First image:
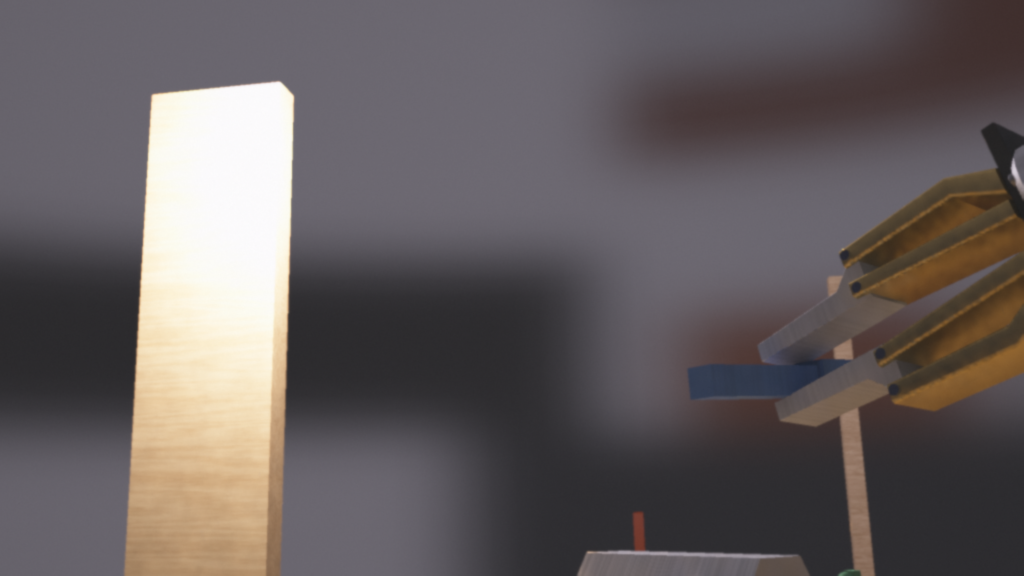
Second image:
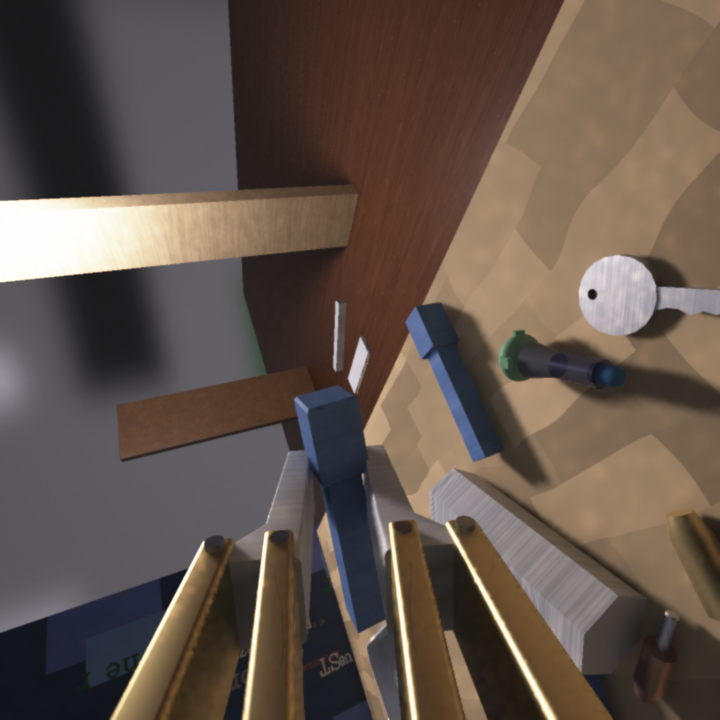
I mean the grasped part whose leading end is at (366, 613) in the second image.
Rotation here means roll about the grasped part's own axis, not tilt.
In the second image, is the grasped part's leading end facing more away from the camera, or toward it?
away
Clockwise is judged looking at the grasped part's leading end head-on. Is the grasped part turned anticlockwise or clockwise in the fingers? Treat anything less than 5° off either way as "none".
clockwise
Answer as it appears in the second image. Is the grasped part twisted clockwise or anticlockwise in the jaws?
anticlockwise
